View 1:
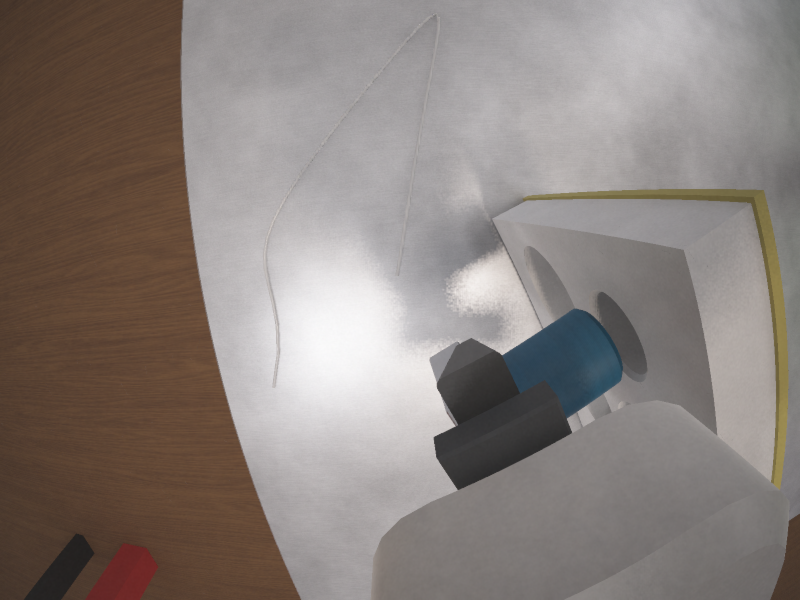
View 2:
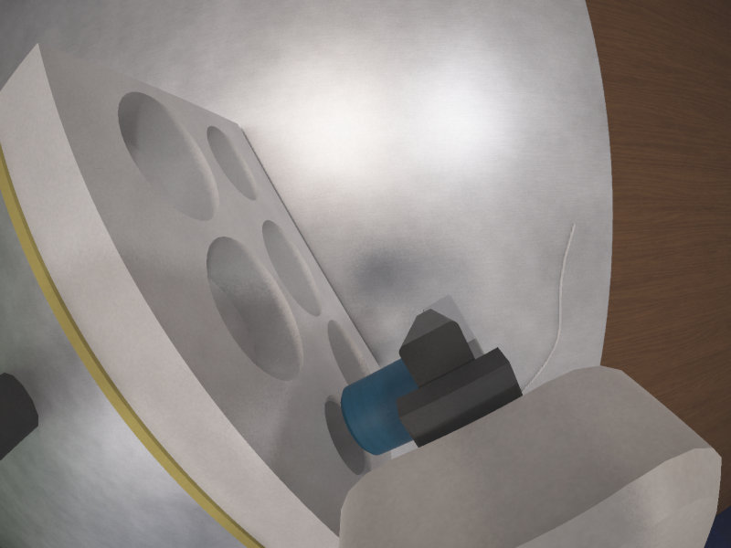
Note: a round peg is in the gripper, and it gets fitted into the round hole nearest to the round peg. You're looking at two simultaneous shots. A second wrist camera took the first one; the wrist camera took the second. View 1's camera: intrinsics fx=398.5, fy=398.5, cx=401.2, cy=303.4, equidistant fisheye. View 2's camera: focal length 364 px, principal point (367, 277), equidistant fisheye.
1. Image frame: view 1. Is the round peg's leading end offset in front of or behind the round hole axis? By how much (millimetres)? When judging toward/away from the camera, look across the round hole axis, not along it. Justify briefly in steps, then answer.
View 1: tip at (600, 342), round hole at (616, 336)
View 2: tip at (359, 422), round hole at (349, 435)
Let g be the gap along the axis, d the offset away from view 1's camera, and s the offset downward in view 1
s ≈ -1.2 mm
In view 1 it looks 6.2 mm out along the axis: 0.95 g + 0.33 d = 6.2
In view 2 it looks -3.4 mm across the axis (down is positive): -0.91 d - 0.41 s = -3.4
Solving: g = 5.0 mm, d = 4.3 mm
Final answer: 4.3 mm behind
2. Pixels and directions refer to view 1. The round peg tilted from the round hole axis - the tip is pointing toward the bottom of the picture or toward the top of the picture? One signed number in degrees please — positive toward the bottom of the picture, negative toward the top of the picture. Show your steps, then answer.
Tip at (600, 342)
20 mm back along its center line: (553, 374)
If it were straight, that would be at (551, 371)
The difference has a component of 3.7 px toward the bottom of the picture
At about 2.9 px/mm, that's 3.7 / 2.9 = 1.3 mm
Its tail end leans asin(1.3 / 20) = 4° that way, so its tip points toward the top of the picture
Final answer: -4
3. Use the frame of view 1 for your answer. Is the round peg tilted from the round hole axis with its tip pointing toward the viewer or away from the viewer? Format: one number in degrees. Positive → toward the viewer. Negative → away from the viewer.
0
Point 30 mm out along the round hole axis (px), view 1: (542, 380)
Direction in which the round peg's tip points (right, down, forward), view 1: [0.85, -0.52, -0.07]
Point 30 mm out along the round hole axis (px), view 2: (419, 404)
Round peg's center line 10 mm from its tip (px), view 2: (381, 412)
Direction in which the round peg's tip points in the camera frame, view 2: [-0.85, 0.50, 0.16]
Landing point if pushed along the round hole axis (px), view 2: (348, 427)
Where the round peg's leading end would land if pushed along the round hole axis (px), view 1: (611, 335)
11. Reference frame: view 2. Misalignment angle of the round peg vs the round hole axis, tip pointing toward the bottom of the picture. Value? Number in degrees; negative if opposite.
1
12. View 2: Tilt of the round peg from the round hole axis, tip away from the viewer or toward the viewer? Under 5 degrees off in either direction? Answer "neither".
neither
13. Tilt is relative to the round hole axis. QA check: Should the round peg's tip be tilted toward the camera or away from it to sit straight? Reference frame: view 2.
The tip should be tilted 4° toward the camera.
